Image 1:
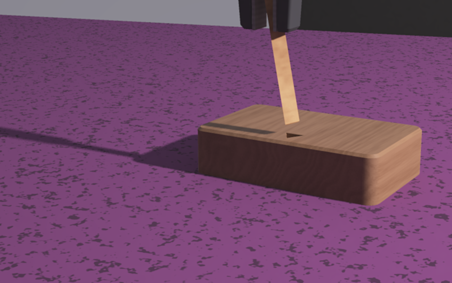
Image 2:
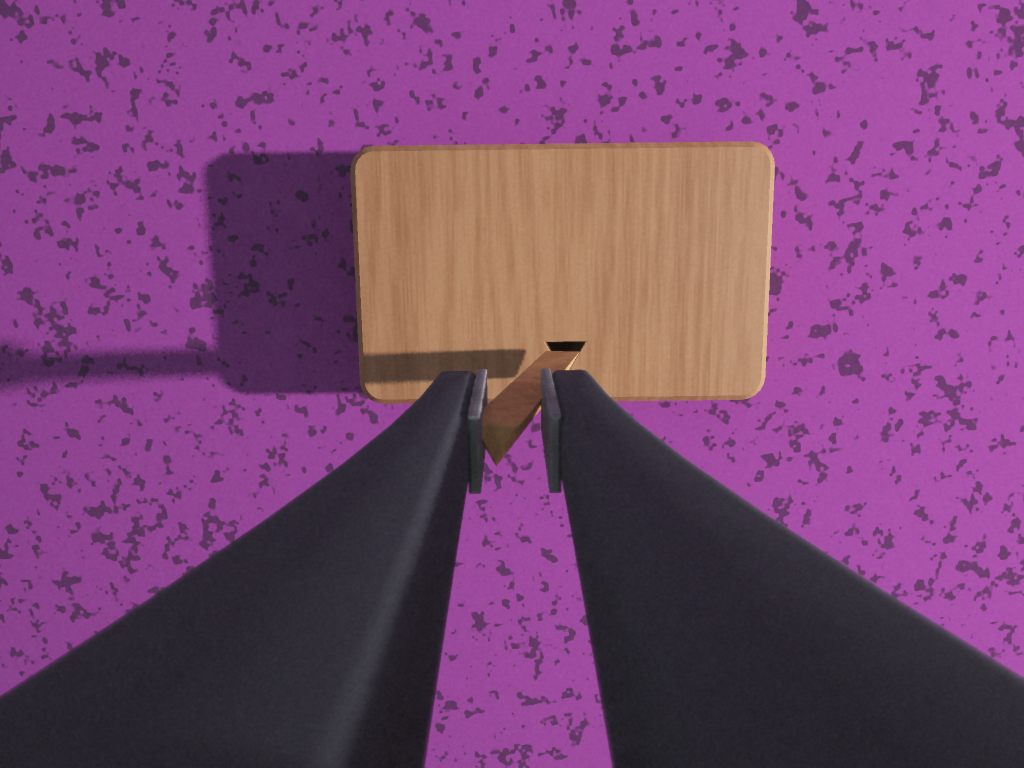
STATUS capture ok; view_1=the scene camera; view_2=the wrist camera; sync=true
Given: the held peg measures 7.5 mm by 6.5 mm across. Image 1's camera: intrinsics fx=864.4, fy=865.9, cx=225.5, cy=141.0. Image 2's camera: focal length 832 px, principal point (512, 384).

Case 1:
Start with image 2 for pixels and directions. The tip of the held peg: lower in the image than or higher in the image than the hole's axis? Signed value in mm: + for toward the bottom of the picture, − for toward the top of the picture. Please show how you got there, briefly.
Leading end at (563, 360), hole at (565, 353)
Gap along the axis ≈ 5.6 mm
Pushed straight in, it lands at (561, 356)
Its miss has a component of 3.3 px toward the bottom of the picture
Scale that way ≈ 4.38 px/mm
Offset = 3.3 / 4.38 = 0.8 mm
Final answer: 0.8

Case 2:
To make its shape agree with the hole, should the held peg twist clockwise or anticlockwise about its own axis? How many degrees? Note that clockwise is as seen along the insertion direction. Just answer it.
0°

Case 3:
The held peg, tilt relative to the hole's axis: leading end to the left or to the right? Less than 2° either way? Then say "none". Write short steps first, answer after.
Leading end at (563, 360)
50 mm back along its center line: (520, 408)
If it were straight, that would be at (581, 409)
The difference has a component of 60.8 px to the left
At about 6.21 px/mm, that's 60.8 / 6.21 = 9.8 mm
Its tail end leans asin(9.8 / 50) = 11° that way, so its leading end points to the right
Final answer: right
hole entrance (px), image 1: (292, 135)
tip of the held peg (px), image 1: (290, 123)
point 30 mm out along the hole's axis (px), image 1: (293, 70)
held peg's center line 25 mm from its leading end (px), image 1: (281, 68)
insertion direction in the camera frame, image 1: [0.01, 0.96, 0.27]
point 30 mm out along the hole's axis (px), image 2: (575, 376)
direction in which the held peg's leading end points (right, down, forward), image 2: [0.20, -0.18, 0.96]
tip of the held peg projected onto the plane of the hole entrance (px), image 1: (289, 135)
